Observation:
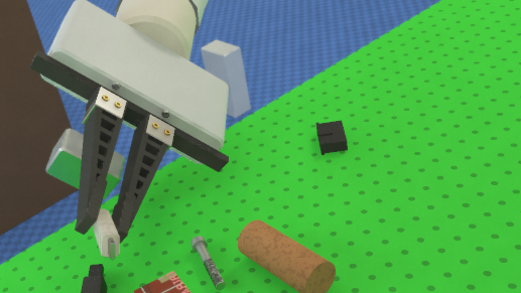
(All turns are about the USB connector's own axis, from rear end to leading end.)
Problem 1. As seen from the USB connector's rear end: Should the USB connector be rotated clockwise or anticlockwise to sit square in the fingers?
Anticlockwise
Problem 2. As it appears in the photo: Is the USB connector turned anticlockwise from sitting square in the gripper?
Yes
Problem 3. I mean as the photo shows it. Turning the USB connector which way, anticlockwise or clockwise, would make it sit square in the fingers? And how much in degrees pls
Clockwise, 29°
